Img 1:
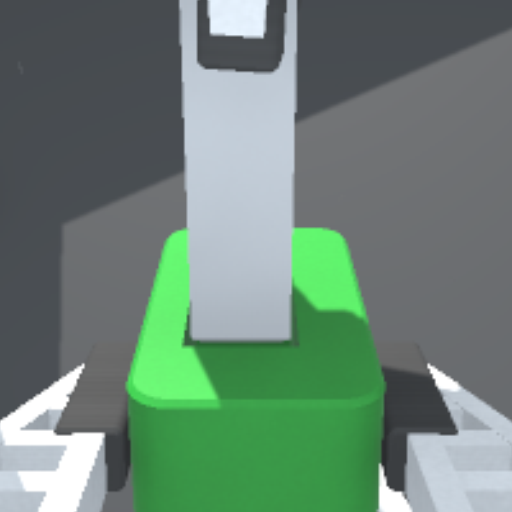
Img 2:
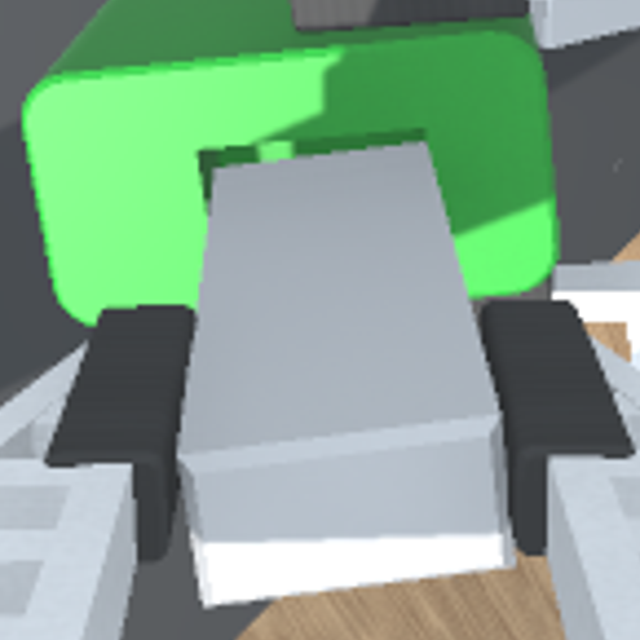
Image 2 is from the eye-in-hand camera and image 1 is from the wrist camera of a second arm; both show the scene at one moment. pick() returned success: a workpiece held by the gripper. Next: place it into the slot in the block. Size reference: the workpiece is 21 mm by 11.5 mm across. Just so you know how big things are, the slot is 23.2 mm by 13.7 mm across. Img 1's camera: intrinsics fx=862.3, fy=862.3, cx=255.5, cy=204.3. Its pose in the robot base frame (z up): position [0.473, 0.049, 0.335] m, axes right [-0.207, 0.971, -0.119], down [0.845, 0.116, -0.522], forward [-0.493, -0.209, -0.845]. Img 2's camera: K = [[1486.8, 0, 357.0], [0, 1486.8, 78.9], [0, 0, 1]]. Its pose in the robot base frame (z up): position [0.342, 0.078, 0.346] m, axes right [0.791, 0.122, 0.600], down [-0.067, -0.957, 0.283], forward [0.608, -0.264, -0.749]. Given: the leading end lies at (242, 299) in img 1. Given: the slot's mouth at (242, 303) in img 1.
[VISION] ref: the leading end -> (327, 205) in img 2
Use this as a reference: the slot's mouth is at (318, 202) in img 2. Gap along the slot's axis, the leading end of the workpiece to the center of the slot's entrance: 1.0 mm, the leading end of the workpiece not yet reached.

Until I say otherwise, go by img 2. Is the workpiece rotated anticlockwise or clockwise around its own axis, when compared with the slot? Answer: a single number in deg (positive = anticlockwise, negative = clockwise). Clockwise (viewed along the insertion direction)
0

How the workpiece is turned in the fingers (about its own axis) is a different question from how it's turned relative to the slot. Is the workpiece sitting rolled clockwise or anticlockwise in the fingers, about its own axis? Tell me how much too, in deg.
Anticlockwise, 6°

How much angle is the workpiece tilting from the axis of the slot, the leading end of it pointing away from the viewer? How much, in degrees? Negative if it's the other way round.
+2

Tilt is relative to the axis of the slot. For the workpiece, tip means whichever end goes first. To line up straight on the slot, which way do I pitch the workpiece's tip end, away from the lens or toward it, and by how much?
Toward the lens, 2°

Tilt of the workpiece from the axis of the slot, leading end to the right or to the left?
Left

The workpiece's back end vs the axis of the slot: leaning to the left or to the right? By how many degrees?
Right, 5°

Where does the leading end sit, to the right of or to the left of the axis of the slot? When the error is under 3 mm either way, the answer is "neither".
neither

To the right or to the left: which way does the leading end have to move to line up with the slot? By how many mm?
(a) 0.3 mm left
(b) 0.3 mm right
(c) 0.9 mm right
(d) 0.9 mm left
d
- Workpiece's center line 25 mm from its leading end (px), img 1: (241, 113)
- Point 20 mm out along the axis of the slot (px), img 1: (241, 154)
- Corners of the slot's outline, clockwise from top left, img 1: (195, 268), (291, 268), (299, 346), (182, 346)
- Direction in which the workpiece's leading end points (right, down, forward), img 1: [0.00, 0.91, 0.41]
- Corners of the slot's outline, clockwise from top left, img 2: (195, 149), (425, 127), (439, 254), (215, 273)
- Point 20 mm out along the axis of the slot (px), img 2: (301, 287)
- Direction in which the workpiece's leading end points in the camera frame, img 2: [-0.05, -0.29, 0.96]
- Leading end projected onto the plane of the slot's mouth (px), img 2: (328, 201)
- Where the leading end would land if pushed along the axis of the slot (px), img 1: (242, 306)

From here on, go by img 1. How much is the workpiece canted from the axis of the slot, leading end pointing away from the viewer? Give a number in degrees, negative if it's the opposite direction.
+6

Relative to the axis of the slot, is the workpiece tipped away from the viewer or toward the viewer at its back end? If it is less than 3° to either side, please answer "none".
Toward
